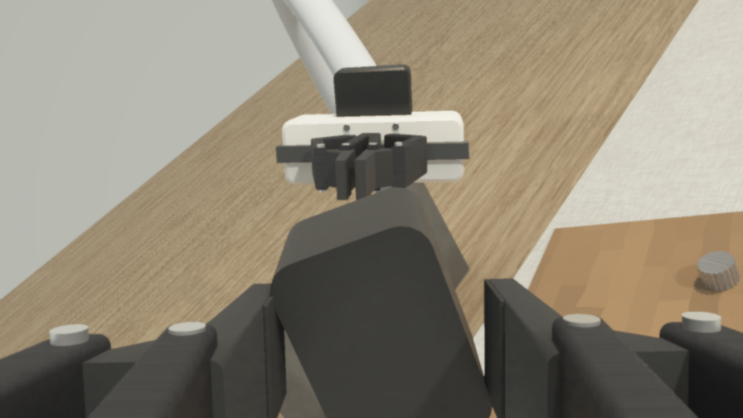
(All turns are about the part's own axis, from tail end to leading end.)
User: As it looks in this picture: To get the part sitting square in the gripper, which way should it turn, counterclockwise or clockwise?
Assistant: clockwise
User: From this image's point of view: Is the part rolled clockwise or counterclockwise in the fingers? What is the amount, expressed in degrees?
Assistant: counterclockwise, 20°
